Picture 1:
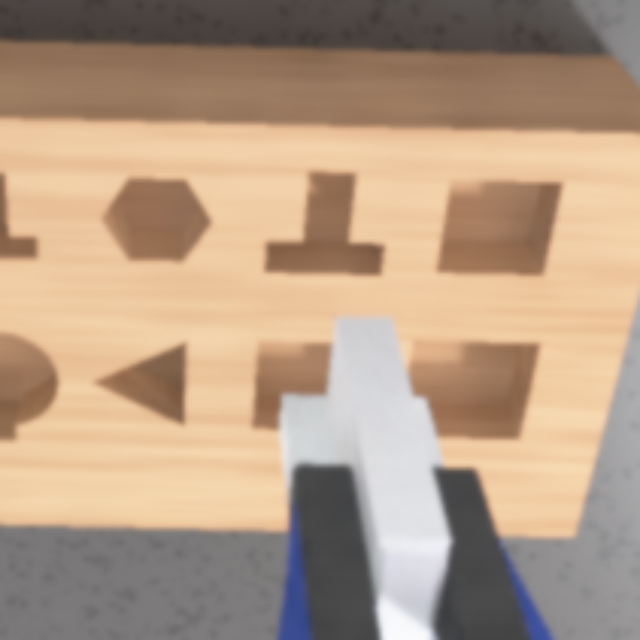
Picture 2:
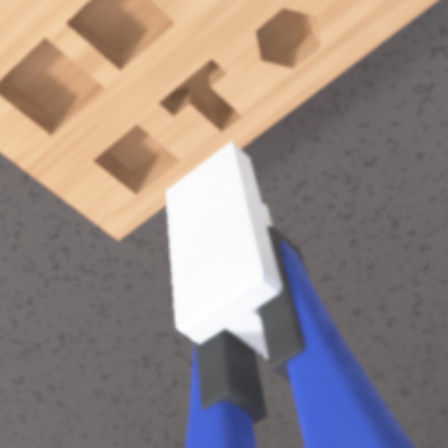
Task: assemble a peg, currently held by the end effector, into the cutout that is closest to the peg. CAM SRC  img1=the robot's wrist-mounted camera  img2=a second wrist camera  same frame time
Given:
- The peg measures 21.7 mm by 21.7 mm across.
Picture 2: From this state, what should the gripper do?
It's lined up and straight, so push it straight in.
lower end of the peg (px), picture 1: (355, 370)
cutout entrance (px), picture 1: (327, 224)
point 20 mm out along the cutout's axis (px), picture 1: (340, 288)
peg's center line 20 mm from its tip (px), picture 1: (375, 468)
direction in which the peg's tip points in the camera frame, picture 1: [0.01, -0.47, 0.88]
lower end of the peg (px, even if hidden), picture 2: (226, 189)
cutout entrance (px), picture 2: (208, 103)
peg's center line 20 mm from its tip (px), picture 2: (238, 246)
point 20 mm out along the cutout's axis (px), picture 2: (215, 140)
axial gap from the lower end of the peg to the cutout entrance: 41.3 mm
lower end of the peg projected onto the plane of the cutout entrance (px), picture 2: (209, 102)
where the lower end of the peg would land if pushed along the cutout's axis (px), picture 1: (326, 224)
